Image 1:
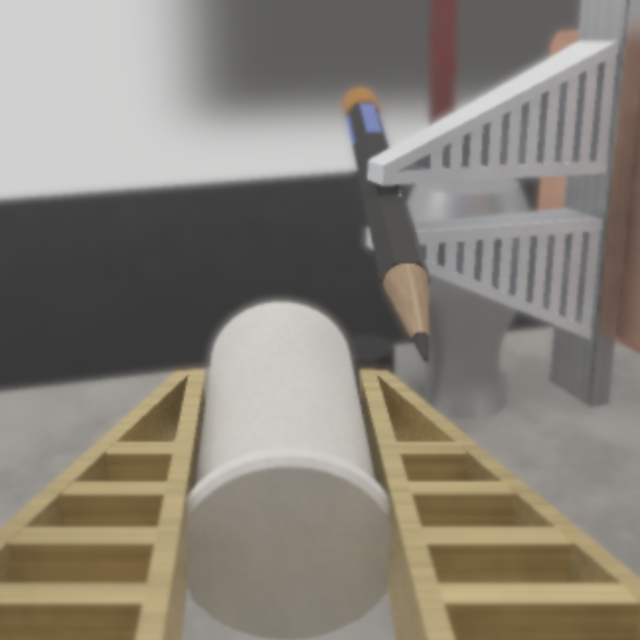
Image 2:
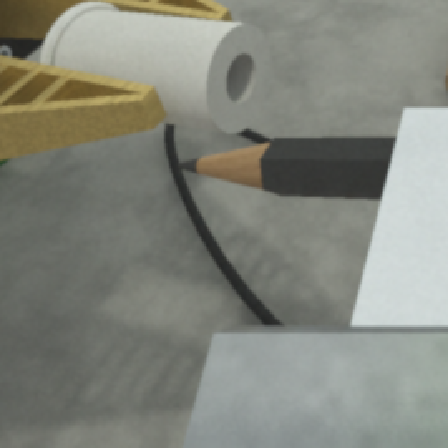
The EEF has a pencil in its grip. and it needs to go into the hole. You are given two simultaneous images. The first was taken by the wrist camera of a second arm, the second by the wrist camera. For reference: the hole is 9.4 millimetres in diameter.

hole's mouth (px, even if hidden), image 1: (280, 365)
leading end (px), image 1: (426, 359)
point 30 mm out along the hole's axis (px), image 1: (277, 279)
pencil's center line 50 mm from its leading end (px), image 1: (382, 193)
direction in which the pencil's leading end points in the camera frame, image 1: [0.00, 0.51, -0.86]
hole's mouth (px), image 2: (241, 78)
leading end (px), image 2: (179, 165)
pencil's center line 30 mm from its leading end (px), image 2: (335, 167)
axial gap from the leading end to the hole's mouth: 1.7 mm
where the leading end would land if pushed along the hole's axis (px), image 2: (171, 164)
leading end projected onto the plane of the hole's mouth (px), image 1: (428, 365)

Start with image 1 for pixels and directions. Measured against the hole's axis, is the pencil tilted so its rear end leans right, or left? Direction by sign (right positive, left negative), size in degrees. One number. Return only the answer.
2.6

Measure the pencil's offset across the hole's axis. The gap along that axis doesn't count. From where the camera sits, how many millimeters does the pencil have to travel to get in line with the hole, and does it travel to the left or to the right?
21.3 mm, to the left

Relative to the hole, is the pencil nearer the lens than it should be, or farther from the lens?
Farther

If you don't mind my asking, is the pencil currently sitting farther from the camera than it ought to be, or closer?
farther

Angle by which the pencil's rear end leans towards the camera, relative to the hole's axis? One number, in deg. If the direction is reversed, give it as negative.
11.0

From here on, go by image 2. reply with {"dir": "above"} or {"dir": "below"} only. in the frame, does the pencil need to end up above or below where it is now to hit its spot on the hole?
{"dir": "above"}

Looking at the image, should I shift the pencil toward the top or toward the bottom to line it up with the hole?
Shift it toward the top of the image.
